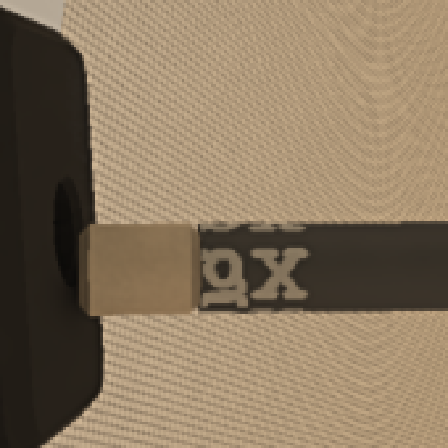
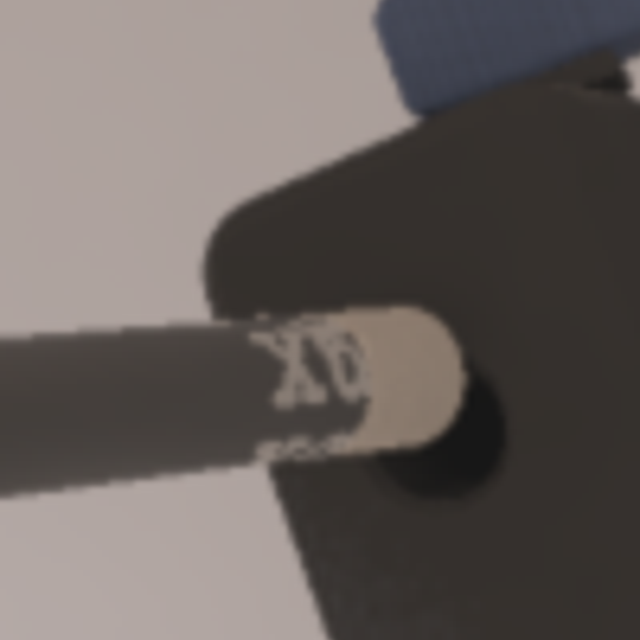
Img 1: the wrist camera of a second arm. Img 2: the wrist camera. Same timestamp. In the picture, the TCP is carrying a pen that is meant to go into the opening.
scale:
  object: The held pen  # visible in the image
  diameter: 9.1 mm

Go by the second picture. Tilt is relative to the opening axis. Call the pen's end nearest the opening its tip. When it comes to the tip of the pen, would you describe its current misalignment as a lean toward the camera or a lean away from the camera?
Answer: Toward

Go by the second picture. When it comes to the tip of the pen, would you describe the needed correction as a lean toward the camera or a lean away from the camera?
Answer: Away

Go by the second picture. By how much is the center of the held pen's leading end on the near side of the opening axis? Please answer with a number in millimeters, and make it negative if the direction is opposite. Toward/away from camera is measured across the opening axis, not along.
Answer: -0.6

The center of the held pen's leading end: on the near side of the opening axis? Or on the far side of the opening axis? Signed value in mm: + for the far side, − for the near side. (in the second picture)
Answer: 0.6
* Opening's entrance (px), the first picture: (69, 231)
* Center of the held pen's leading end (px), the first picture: (80, 269)
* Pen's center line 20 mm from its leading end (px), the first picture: (281, 267)
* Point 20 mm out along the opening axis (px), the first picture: (270, 220)
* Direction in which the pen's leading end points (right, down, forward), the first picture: [-0.99, 0.00, -0.12]
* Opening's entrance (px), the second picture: (433, 430)
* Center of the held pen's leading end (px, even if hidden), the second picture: (412, 375)
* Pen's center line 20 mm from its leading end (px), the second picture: (233, 393)
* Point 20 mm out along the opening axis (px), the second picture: (319, 447)
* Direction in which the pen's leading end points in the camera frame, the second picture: [0.66, -0.07, 0.74]
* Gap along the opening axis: 0.9 mm
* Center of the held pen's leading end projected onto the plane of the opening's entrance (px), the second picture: (417, 375)
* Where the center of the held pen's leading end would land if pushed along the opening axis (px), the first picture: (70, 270)
